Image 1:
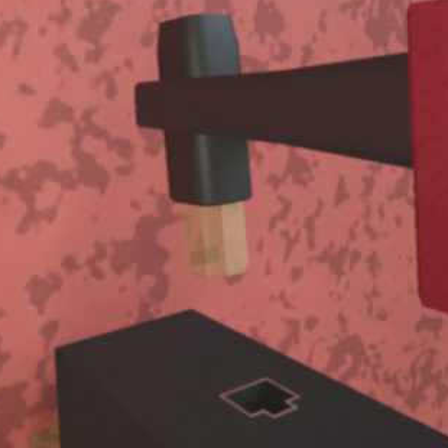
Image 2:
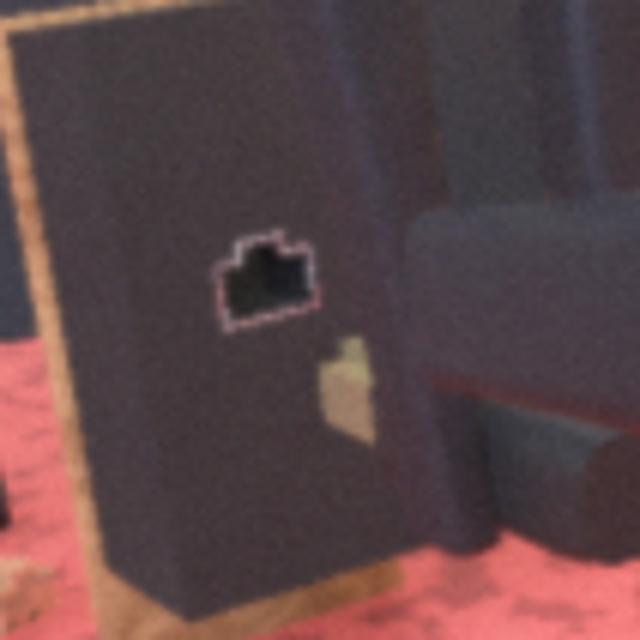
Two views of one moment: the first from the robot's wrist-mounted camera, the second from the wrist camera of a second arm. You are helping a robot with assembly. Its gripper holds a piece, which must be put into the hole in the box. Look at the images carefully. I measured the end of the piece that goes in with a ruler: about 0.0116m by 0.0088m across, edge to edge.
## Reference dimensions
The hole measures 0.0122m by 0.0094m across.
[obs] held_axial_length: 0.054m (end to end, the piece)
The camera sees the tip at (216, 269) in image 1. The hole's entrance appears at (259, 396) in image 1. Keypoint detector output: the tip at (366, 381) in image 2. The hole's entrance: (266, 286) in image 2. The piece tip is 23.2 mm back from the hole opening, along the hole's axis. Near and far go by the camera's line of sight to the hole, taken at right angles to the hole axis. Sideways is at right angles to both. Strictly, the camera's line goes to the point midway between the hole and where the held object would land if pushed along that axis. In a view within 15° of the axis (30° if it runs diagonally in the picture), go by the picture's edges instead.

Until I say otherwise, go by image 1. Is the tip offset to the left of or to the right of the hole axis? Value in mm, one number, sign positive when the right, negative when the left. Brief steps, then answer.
Tip at (216, 269), hole at (259, 396)
Gap along the axis ≈ 23.2 mm
Pushed straight in, it lands at (222, 375)
Its miss has a component of 36.4 px to the left
Scale that way ≈ 5.23 px/mm
Offset = 36.4 / 5.23 = 7.0 mm
So: -7.0
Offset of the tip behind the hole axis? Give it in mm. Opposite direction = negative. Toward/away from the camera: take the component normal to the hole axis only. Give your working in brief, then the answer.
Image 1: tip at (216, 269), hole at (259, 396)
Image 2: tip at (366, 381), hole at (266, 286)
Let g be the gap along the axis, d the offset away from image 1's camera, and s the offset to the right in image 1
s ≈ -7.0 mm
In image 1 it looks 23.2 mm out along the axis: 0.87 g + 0.49 d + 0.01 s = 23.2
In image 2 it looks 8.4 mm across the axis (down is positive): 0.93 d - 0.37 s = 8.4
Solving: g = 23.2 mm, d = 6.2 mm
So: 6.2
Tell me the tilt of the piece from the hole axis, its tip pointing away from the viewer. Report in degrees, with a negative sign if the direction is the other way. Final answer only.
-2
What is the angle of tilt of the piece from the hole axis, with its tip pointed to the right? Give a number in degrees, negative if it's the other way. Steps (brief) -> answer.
Tip at (216, 269)
50 mm back along its center line: (195, 38)
If it were straight, that would be at (204, 36)
The difference has a component of 9.2 px to the left
At about 4.92 px/mm, that's 9.2 / 4.92 = 1.9 mm
Its back end leans asin(1.9 / 50) = 2° that way, so its tip points to the right
So: 2
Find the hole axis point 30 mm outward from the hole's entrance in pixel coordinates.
(251, 248)
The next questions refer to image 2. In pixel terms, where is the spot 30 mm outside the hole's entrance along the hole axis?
(377, 309)
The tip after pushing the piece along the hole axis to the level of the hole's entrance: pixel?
(282, 357)
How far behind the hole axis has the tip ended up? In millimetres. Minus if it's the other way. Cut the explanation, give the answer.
4.5
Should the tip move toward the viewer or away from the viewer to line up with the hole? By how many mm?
4.5 mm toward
